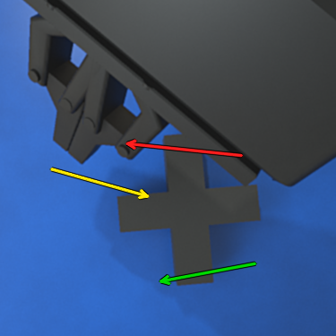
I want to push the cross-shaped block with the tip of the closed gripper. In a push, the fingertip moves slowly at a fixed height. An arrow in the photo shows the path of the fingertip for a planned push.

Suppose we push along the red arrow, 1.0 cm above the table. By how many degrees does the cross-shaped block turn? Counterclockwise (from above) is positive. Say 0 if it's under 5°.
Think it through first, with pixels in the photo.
The push goes from (241, 155) to (127, 143).
In the photo, it goes mostly left.
The center of mass is at (186, 207).
The push's line passes above the center of mass.
Pushing left, above the center of mass, turns it counterclockwise.
Answer: 43
